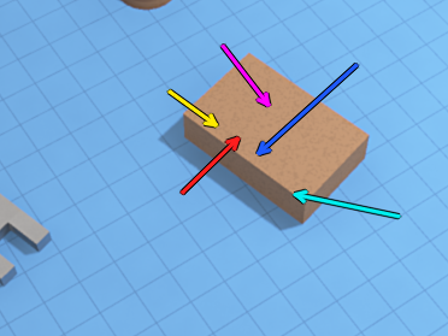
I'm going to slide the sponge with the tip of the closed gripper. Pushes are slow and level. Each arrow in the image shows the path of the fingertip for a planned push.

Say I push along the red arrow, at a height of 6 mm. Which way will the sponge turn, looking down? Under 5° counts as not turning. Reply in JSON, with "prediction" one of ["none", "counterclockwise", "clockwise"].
{"prediction": "clockwise"}
